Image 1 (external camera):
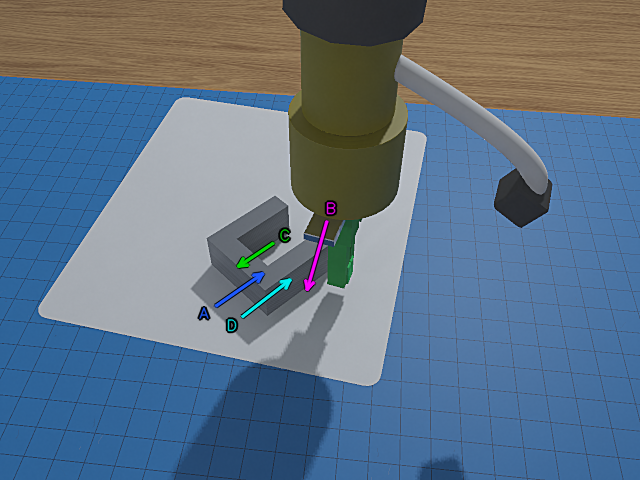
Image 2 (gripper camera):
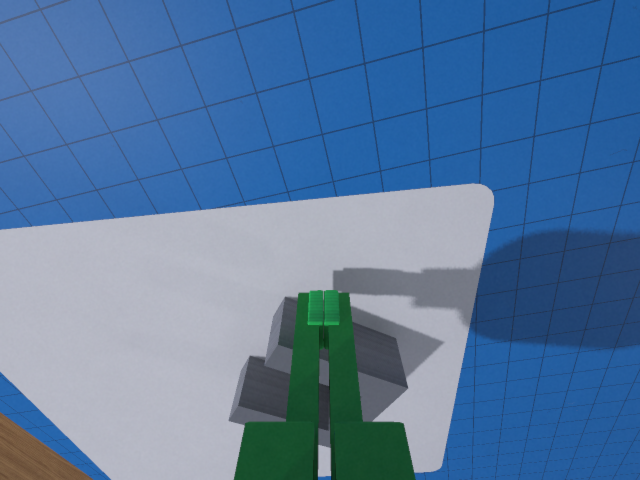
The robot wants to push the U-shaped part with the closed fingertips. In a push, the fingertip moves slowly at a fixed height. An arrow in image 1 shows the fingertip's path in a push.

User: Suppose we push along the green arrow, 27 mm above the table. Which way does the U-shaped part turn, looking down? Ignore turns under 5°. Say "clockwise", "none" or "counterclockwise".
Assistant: none
